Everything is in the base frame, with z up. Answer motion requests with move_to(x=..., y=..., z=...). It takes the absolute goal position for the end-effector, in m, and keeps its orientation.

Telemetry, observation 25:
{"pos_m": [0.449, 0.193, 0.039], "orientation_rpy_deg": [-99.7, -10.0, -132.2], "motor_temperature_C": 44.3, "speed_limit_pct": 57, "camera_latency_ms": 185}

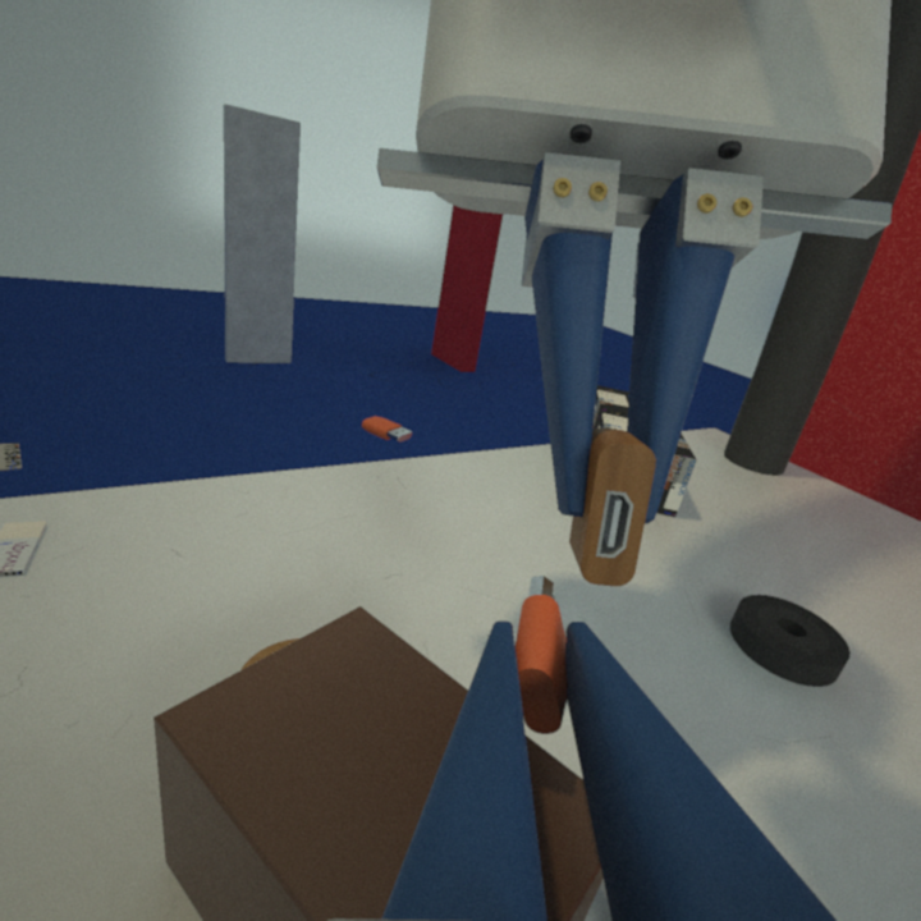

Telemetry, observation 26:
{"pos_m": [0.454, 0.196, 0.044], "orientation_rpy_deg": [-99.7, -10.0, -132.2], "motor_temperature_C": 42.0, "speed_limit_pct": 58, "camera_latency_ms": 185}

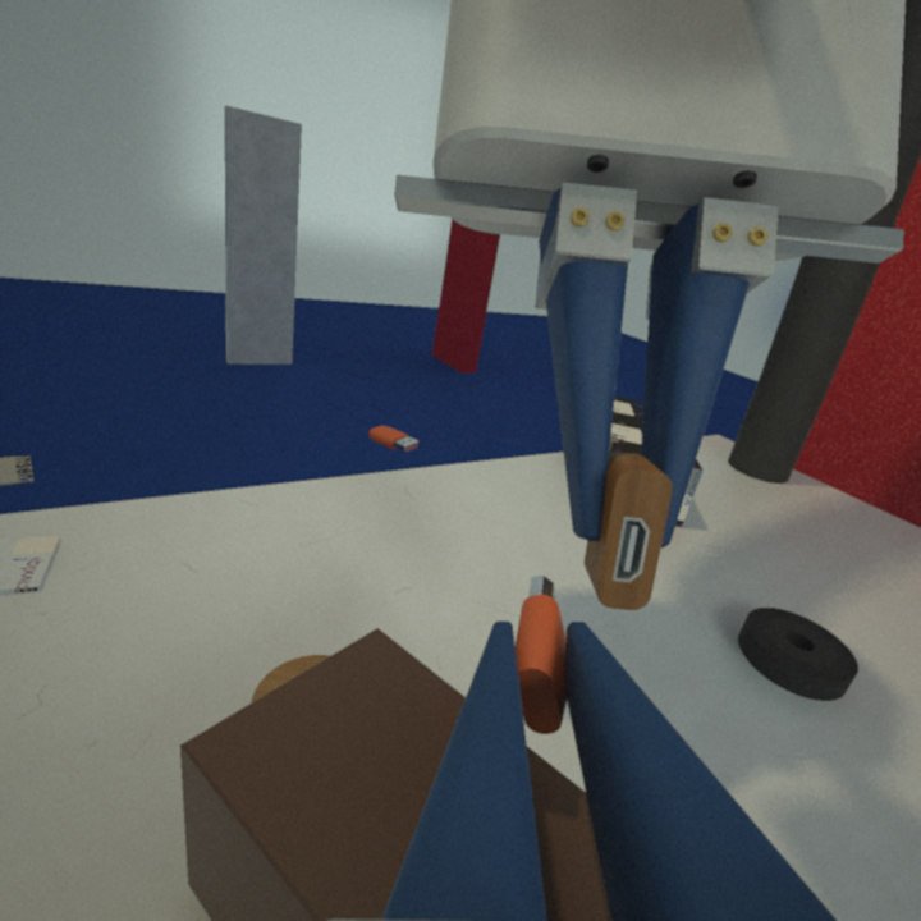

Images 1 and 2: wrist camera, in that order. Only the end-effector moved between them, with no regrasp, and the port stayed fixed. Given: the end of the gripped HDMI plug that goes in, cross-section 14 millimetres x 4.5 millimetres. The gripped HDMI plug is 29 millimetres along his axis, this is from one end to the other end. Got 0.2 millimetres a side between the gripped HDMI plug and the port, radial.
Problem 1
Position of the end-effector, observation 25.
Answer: [0.449, 0.193, 0.039]
